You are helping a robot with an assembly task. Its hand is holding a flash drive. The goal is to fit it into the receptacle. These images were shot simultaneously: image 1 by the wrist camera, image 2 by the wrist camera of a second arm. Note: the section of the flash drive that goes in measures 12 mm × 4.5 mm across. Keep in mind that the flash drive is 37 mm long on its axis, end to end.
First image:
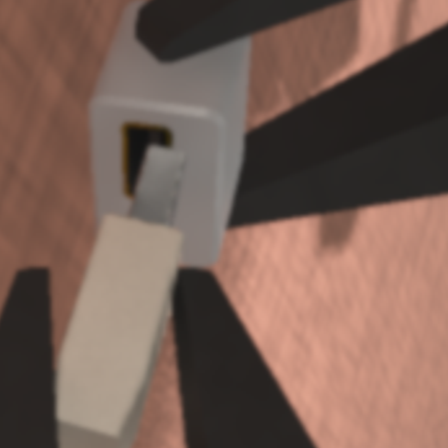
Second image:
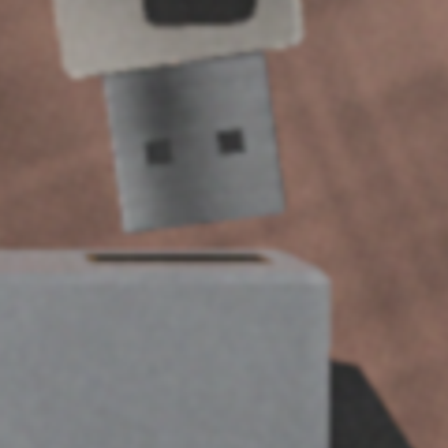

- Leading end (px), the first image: (164, 176)
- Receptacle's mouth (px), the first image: (147, 163)
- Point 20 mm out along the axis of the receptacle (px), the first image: (108, 285)
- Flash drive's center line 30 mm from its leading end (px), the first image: (99, 395)
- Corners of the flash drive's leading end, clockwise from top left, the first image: (149, 143), (187, 151), (177, 207), (143, 199)
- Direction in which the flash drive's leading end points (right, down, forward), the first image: [0.31, -0.81, 0.50]
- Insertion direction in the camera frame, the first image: [0.31, -0.72, 0.62]
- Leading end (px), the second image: (203, 221)
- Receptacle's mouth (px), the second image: (177, 258)
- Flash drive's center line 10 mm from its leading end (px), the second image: (185, 88)
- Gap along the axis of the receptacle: 3 mm
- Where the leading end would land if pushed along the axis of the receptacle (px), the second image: (202, 263)
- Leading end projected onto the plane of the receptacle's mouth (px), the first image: (169, 158)

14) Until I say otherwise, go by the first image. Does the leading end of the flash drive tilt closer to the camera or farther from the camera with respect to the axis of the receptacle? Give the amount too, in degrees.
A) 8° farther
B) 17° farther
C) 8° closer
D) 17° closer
C

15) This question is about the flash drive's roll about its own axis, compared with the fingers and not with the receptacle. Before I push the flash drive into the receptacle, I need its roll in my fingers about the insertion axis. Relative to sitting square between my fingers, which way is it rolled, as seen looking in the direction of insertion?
Counterclockwise

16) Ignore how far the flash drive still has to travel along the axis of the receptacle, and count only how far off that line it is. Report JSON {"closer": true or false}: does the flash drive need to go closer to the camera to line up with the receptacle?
{"closer": false}

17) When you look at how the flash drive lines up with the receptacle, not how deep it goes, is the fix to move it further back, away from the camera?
Yes

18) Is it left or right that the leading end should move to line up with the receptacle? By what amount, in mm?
Left, 2 mm

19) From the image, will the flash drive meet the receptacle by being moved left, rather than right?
Yes

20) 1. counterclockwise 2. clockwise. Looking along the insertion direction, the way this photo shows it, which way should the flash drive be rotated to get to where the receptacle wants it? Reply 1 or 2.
1

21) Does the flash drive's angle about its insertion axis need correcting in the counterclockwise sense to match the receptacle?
Yes.
